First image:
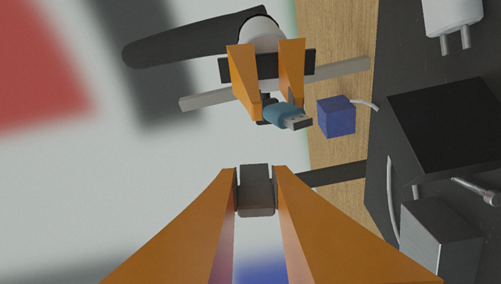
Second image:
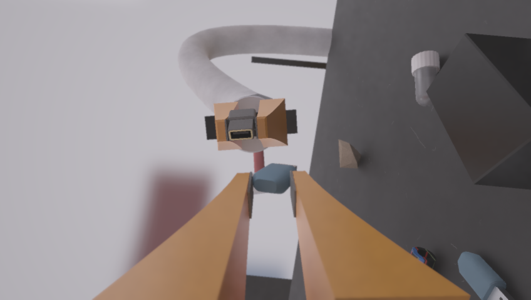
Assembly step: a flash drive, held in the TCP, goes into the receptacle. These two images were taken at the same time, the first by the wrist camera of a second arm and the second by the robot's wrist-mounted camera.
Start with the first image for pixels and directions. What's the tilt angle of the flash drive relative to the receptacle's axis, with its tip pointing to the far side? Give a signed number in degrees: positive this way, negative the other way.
-23

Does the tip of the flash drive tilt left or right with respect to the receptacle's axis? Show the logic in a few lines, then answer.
Tip at (303, 124)
30 mm back along its center line: (278, 112)
If it were straight, that would be at (294, 90)
The difference has a component of 18.7 px left
At about 1.63 px/mm, that's 18.7 / 1.63 = 11.5 mm
Its rear end leans asin(11.5 / 30) = 23° that way, so its tip points right
So: right

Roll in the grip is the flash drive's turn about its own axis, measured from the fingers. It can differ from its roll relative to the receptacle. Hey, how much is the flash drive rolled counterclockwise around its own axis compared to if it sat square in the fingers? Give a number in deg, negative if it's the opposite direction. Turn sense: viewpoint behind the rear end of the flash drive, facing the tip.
-4

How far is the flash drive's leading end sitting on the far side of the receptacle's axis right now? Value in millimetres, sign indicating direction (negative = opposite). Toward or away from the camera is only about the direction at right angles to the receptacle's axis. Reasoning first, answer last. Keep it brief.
The first image: tip at (303, 124), receptacle at (254, 167)
The second image: tip at (287, 167), receptacle at (240, 134)
Let g be the gap along the axis, d the offset away from the first image's camera, and s the offset to the right in the first image
s ≈ 29.4 mm
In the first image it looks 21.1 mm out along the axis: 0.81 g - 0.59 d + 0.08 s = 21.1
In the second image it looks 16.4 mm out along the axis: 0.51 g - 0.85 d - 0.08 s = 16.4
Solving: g = 12.6 mm, d = -14.5 mm
So: -14.5

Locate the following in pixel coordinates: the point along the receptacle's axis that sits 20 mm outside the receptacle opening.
(252, 140)

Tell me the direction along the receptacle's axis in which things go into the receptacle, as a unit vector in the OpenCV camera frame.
[0.03, 0.74, -0.67]

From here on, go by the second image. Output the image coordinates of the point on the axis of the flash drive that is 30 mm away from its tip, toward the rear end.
(271, 180)

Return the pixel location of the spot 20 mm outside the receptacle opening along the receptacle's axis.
(238, 153)

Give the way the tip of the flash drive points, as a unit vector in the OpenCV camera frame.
[0.35, -0.15, 0.92]

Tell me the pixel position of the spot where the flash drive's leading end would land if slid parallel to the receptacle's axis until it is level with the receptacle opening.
(285, 156)

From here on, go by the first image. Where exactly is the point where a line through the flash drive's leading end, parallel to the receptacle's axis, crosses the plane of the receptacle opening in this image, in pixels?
(308, 142)

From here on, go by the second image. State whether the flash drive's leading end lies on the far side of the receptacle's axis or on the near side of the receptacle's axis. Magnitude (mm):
far side, 16.8 mm

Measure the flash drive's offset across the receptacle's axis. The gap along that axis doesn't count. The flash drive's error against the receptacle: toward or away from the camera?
Away
